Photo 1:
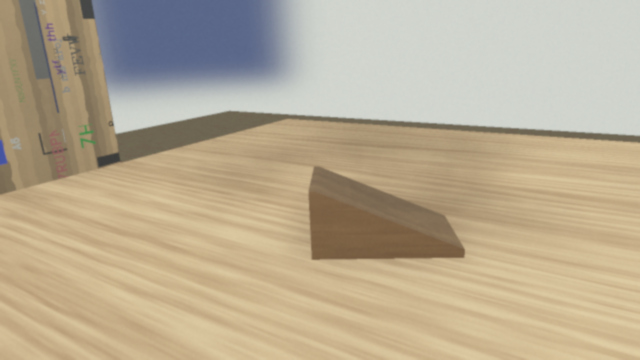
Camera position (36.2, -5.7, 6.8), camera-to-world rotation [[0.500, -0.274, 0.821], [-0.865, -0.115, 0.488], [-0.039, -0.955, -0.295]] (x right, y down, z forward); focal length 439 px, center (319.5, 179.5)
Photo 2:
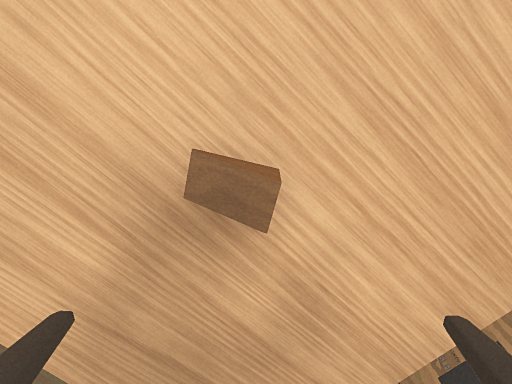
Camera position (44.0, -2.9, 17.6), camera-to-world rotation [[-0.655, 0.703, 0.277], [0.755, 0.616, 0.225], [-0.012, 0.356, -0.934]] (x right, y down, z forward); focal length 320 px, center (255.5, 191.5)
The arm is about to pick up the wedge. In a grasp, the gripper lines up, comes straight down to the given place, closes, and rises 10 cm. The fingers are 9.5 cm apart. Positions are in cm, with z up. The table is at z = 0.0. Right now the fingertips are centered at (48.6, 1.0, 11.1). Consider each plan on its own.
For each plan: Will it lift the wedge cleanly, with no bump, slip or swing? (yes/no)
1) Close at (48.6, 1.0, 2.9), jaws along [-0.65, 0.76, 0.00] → no
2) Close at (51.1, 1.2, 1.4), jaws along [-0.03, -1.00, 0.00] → no
